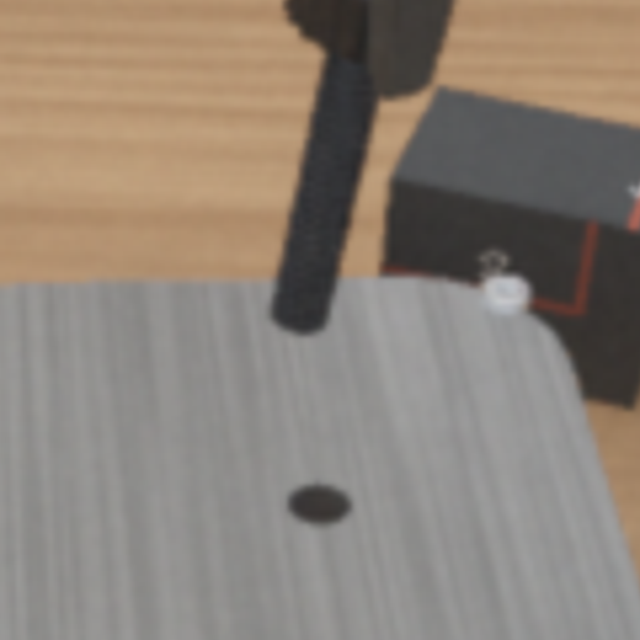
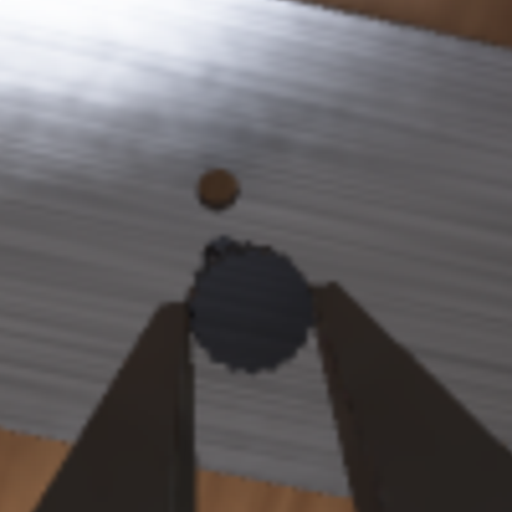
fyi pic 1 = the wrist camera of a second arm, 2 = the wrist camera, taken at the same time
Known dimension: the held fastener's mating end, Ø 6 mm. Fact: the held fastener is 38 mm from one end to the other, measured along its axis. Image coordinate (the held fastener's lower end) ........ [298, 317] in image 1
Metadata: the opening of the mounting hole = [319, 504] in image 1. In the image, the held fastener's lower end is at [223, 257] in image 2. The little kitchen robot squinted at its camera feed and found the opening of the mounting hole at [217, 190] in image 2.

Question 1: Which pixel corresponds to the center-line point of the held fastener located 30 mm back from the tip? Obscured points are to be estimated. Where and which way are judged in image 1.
[360, 41]
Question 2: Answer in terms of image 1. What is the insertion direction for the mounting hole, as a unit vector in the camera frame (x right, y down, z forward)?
[-0.06, 0.72, 0.69]
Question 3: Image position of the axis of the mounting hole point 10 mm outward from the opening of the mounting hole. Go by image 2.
[219, 206]
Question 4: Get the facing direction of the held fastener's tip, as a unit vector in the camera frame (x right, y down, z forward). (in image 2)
[-0.11, -0.10, 0.99]
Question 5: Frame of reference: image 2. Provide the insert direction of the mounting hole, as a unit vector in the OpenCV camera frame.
[-0.04, -0.21, 0.98]
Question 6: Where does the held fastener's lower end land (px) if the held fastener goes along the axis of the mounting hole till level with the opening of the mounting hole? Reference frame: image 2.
[219, 214]
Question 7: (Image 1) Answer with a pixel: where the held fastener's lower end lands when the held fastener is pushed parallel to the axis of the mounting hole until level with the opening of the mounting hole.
[284, 512]
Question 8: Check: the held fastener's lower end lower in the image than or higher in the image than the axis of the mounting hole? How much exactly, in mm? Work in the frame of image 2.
lower, 3.8 mm
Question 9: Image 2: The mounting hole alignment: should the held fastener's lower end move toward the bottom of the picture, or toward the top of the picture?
up
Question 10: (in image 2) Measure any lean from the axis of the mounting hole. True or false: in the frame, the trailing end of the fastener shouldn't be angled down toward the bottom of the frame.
False
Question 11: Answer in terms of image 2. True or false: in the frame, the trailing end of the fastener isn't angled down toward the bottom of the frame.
True
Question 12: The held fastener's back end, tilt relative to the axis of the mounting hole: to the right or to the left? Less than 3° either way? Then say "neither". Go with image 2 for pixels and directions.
right
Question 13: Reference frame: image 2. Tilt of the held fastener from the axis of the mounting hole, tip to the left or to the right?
left
